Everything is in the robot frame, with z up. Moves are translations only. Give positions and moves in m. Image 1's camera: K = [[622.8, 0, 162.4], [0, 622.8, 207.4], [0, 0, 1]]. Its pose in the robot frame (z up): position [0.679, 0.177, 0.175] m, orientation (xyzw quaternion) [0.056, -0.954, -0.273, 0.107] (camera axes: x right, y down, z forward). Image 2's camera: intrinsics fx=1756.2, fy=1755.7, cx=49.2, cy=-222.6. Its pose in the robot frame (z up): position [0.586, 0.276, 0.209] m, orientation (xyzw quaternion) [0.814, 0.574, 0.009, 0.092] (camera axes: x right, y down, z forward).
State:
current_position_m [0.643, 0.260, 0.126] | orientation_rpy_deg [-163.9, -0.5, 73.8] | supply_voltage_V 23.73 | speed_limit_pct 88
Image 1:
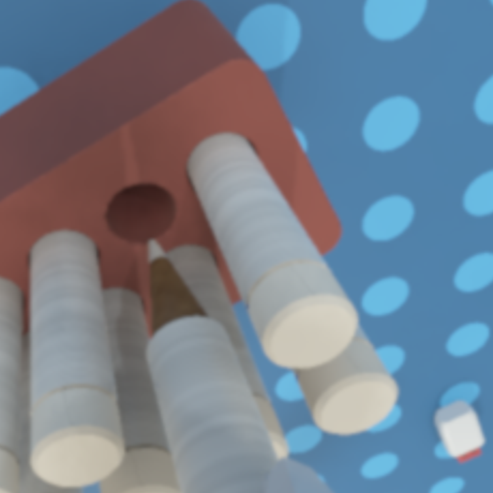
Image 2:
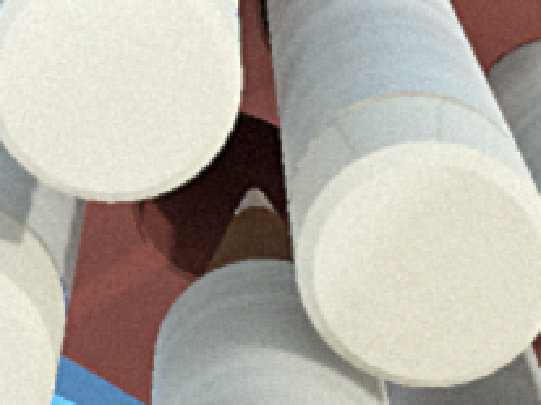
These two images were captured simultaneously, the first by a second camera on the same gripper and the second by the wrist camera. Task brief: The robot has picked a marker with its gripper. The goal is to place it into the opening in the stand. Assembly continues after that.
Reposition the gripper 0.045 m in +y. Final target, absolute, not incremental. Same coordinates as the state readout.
[0.643, 0.305, 0.126]

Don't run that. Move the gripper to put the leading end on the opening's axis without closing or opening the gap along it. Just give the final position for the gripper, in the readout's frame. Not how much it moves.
[0.645, 0.257, 0.126]
